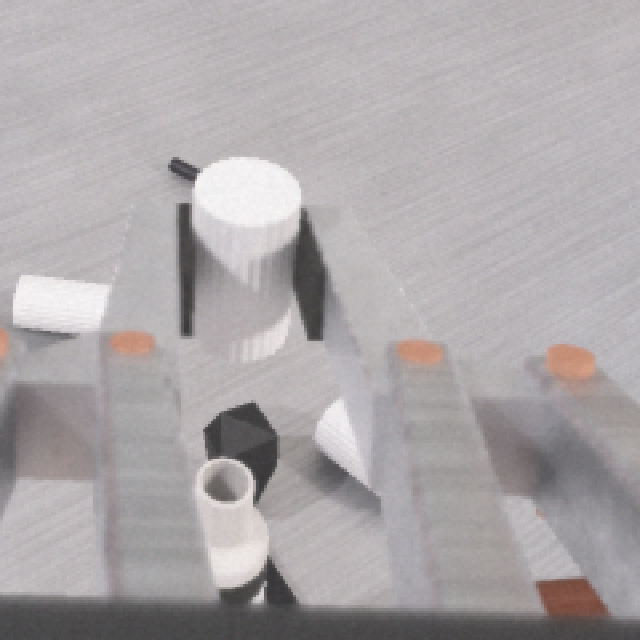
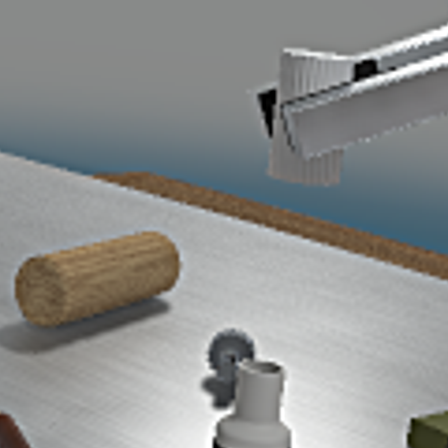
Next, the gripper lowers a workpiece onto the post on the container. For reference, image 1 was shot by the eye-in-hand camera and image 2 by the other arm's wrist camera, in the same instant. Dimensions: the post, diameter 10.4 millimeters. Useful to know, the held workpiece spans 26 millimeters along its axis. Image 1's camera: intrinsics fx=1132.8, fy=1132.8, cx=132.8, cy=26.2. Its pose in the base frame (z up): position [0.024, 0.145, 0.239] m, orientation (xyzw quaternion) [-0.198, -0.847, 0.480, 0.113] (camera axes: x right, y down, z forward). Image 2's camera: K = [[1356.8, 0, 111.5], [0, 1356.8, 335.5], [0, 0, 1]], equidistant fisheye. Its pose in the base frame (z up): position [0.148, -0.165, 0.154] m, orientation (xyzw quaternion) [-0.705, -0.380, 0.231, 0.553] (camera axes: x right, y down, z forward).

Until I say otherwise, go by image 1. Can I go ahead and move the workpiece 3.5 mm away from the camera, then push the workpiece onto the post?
Yes. It's already straight, so go ahead.
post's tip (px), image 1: [225, 481]
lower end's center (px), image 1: [238, 324]
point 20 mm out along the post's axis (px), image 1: [230, 403]
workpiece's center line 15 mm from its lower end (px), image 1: [243, 250]
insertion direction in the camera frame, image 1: [0.00, 0.86, 0.51]
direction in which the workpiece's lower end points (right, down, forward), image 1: [0.00, 0.86, 0.51]
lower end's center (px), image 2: [302, 178]
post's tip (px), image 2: [262, 366]
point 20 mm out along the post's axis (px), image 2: [274, 277]
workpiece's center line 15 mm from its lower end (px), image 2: [311, 108]
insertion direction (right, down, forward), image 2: [-0.10, 0.95, 0.28]
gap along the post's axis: 41.9 mm
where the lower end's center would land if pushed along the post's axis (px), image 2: [278, 367]
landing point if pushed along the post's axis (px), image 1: [226, 499]
